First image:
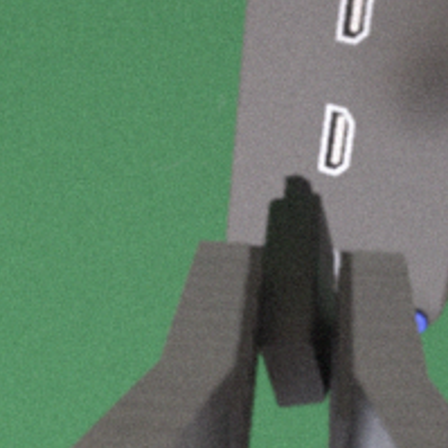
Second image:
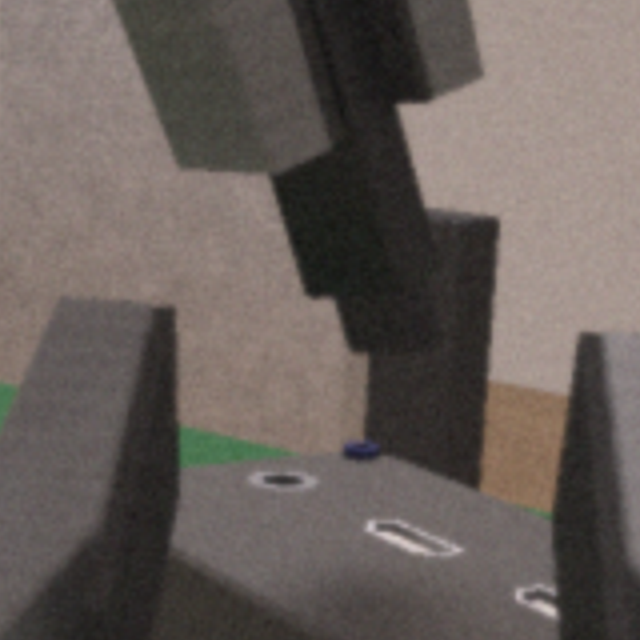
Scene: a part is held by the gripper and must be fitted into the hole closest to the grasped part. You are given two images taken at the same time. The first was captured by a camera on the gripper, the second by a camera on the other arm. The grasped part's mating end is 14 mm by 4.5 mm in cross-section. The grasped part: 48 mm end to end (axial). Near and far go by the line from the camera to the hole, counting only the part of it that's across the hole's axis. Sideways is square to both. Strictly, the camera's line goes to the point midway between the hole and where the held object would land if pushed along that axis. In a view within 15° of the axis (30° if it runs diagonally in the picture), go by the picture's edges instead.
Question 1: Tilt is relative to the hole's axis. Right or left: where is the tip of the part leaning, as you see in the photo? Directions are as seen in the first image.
left
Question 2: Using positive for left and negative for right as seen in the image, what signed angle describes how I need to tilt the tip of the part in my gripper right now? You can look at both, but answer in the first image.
-20°
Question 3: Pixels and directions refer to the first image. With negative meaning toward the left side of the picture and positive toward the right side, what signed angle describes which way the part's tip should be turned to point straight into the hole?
+20°
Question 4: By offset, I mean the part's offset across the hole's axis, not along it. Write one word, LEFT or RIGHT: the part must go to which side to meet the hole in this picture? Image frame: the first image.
LEFT
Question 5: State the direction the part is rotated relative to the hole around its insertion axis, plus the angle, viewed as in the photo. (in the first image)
counterclockwise, 18°
